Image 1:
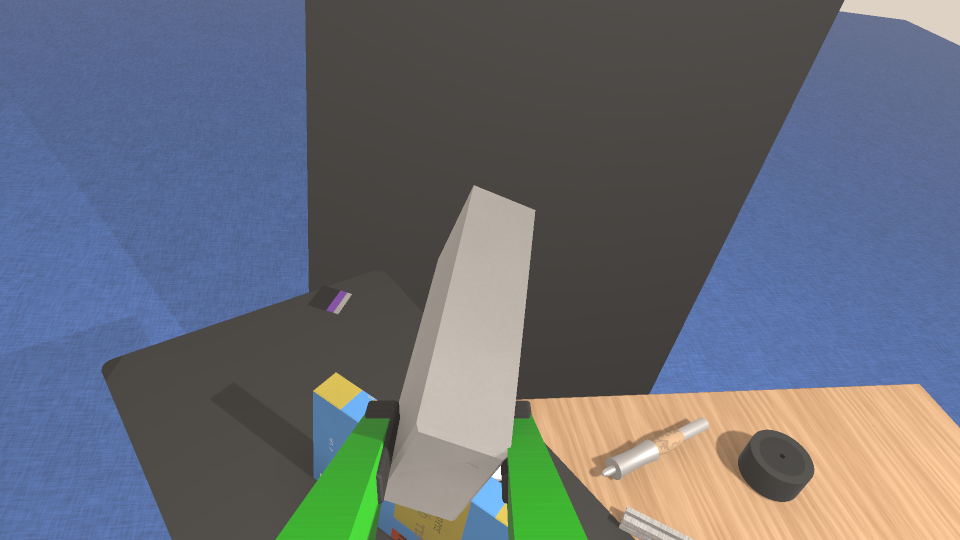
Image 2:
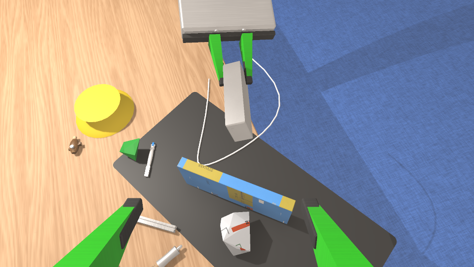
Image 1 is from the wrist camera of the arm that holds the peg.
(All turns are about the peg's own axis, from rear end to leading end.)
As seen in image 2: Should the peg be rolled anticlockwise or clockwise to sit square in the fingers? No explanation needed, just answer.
Clockwise
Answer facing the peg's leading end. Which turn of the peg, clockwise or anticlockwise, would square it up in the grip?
Clockwise
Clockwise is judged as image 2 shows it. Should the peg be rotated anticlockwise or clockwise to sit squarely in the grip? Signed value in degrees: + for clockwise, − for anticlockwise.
22
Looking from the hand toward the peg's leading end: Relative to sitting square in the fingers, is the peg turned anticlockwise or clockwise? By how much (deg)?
Clockwise, 22°
